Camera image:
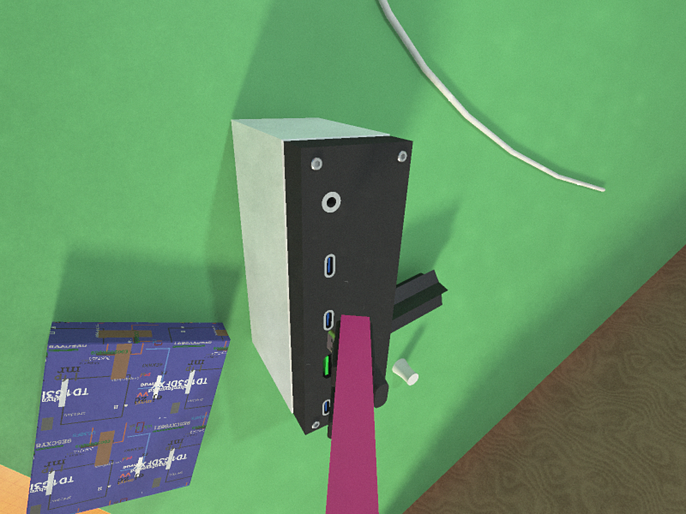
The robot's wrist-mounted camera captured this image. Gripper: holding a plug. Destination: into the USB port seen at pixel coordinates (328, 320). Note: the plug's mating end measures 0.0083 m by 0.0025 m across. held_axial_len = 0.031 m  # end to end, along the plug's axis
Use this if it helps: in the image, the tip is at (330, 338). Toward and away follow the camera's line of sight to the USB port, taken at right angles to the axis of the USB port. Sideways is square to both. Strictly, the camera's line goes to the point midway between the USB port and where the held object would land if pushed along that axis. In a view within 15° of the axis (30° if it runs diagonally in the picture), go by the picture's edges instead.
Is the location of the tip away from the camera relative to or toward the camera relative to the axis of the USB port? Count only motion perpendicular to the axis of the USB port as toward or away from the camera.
toward
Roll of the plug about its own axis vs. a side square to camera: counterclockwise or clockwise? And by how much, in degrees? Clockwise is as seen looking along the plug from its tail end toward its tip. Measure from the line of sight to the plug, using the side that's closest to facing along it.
clockwise, 34.8°
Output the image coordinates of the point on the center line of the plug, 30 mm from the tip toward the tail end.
(379, 393)
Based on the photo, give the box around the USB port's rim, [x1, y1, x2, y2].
[325, 311, 331, 328]
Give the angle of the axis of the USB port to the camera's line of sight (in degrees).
45.3°
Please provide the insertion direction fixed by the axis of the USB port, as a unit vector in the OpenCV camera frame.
[-0.51, -0.40, 0.76]
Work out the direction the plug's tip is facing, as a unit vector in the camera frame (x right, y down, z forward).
[-0.53, -0.38, 0.76]
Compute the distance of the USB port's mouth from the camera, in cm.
16.3 cm
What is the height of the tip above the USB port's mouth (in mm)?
22.6 mm
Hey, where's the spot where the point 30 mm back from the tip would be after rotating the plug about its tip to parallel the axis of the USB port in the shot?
(377, 394)
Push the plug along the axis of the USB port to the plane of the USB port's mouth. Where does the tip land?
(303, 307)
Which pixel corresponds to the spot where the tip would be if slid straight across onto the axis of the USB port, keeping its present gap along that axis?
(356, 350)
